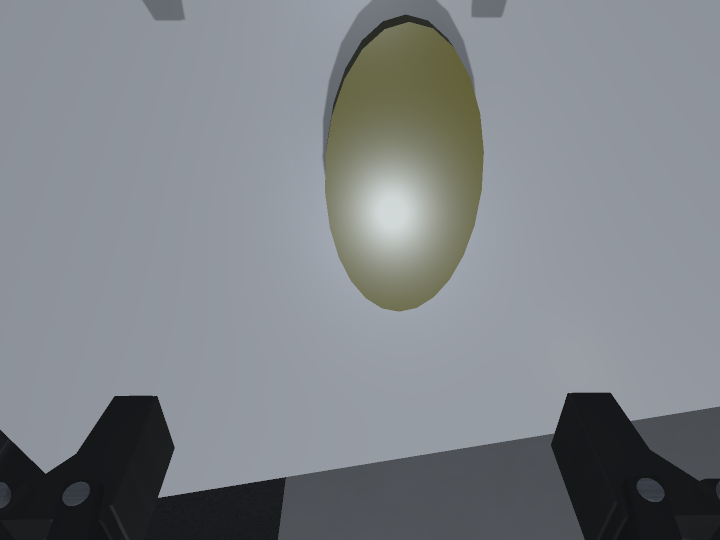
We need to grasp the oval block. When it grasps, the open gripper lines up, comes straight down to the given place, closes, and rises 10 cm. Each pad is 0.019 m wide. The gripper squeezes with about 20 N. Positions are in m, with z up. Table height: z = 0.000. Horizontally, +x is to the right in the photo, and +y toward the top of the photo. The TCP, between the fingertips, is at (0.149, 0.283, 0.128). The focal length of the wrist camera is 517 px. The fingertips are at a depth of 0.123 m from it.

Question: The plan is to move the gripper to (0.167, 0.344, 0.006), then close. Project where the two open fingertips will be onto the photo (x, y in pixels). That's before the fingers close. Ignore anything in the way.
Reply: (282, 42) and (537, 40)

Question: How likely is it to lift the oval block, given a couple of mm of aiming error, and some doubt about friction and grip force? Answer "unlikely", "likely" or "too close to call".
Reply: too close to call

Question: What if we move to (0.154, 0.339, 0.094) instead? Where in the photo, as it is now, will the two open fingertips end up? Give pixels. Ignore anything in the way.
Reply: (183, 145) and (588, 141)
